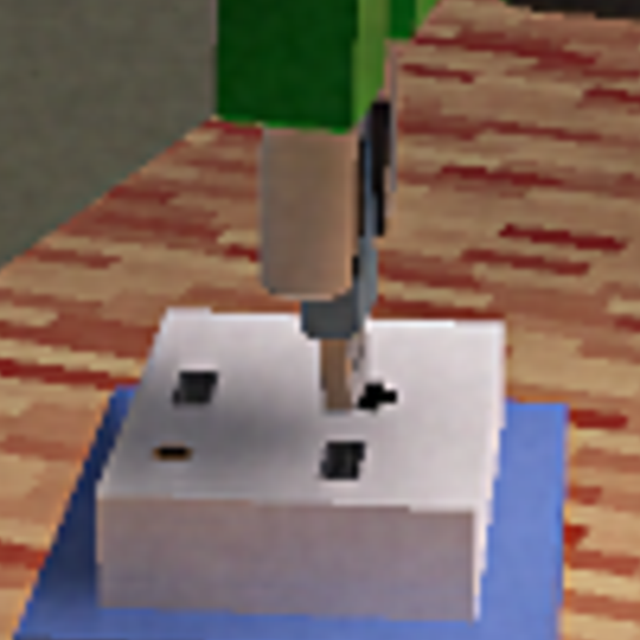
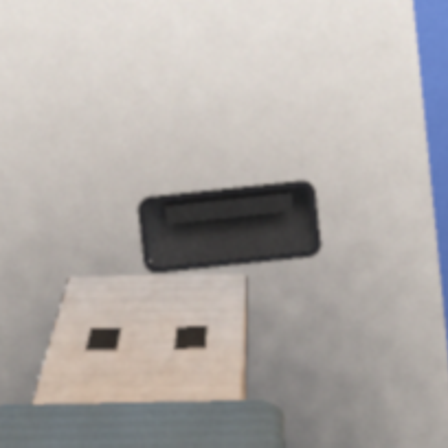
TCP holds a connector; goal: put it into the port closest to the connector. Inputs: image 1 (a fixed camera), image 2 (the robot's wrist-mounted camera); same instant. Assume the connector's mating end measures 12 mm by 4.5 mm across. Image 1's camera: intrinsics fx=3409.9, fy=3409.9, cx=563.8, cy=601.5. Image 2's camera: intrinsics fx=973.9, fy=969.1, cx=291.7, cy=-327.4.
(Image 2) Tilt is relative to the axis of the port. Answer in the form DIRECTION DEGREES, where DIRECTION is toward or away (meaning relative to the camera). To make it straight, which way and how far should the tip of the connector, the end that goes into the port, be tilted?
away 3

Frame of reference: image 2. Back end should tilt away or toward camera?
toward

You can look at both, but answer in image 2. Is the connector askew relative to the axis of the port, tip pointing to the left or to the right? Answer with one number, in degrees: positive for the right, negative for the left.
-1

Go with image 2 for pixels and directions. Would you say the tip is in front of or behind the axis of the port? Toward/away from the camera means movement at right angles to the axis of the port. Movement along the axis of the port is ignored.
behind

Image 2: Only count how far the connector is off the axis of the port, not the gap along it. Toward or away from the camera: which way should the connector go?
Toward the camera

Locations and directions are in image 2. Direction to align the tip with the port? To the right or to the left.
right

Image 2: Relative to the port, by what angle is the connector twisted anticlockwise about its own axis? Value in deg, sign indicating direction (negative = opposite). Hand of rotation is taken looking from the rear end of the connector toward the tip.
-6

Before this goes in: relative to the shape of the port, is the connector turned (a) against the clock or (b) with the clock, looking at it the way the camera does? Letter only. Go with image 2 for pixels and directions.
b

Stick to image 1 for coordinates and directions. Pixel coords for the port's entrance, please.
[342, 460]

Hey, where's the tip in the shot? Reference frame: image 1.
[346, 396]

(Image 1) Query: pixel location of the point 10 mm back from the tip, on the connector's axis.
[342, 331]

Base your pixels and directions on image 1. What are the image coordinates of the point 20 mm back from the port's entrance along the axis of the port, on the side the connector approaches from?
[342, 329]

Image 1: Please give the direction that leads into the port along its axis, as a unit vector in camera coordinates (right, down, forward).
[-0.03, 0.90, 0.44]

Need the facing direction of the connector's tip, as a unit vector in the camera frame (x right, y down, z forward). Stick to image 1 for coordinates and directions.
[0.03, 0.90, 0.44]

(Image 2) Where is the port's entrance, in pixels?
[229, 226]

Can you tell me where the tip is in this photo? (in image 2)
[158, 304]

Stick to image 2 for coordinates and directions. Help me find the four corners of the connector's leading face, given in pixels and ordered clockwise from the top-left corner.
[67, 274], [248, 271], [248, 334], [68, 337]

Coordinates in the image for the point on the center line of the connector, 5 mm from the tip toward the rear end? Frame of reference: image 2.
[149, 363]

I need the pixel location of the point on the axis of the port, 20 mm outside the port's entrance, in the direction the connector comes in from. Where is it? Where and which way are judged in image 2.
[209, 446]

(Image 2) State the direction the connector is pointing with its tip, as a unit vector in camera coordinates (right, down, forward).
[-0.02, -0.09, 1.00]

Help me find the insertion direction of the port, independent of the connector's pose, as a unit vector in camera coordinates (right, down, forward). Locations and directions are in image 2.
[-0.01, -0.03, 1.00]

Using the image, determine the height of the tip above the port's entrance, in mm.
8

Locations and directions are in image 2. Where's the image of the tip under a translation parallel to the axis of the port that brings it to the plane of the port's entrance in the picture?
[172, 230]

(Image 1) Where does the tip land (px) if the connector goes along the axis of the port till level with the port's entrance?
[346, 448]

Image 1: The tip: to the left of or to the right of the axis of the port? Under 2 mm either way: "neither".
neither

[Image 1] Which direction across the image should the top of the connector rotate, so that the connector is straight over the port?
Right
